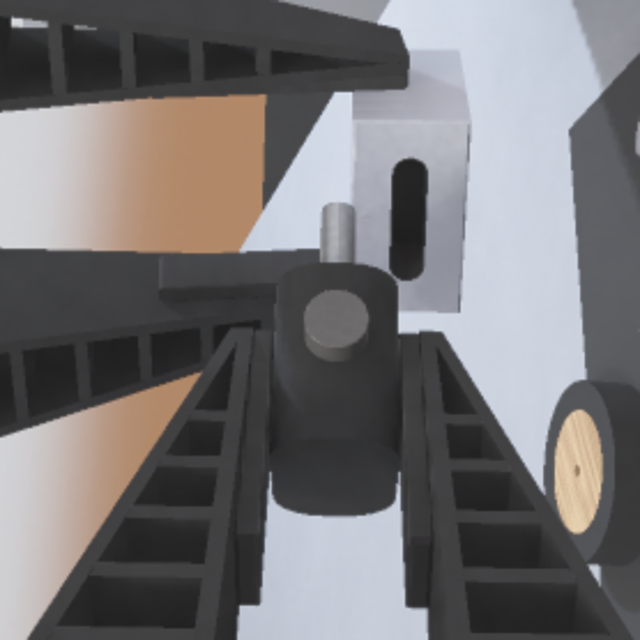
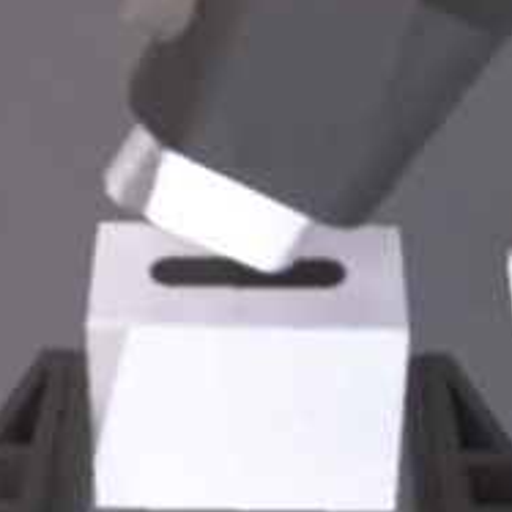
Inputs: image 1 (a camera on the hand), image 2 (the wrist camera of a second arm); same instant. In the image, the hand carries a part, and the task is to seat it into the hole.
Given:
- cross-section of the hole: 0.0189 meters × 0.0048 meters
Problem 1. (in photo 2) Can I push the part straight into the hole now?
No. Swing the part's rear end 29 deg to the left, pivoting on its tip. Shift the part 4.7 mm to the right and 9.3 mm away from the viewer. Then slide it straight in.
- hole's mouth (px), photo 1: (408,220)
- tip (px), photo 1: (338,239)
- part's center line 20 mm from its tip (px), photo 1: (335,385)
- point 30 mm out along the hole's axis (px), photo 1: (417,347)
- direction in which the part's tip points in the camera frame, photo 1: [0.02, -0.84, 0.55]
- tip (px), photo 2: (195,224)
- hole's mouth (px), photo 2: (247,272)
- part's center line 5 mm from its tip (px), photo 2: (223,183)
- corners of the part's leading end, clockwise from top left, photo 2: (109,170), (281,248), (281,277), (105,198)
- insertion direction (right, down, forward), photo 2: [0.01, 0.81, 0.59]
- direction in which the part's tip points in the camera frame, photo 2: [-0.48, 0.70, 0.53]
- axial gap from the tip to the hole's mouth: 13.0 mm
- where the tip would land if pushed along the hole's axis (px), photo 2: (197,337)
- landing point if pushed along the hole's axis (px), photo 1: (338,190)
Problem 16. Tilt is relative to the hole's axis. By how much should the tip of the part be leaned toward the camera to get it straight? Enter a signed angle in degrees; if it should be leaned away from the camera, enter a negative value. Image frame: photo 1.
-29°
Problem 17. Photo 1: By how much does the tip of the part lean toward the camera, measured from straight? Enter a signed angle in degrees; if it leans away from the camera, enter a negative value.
29°
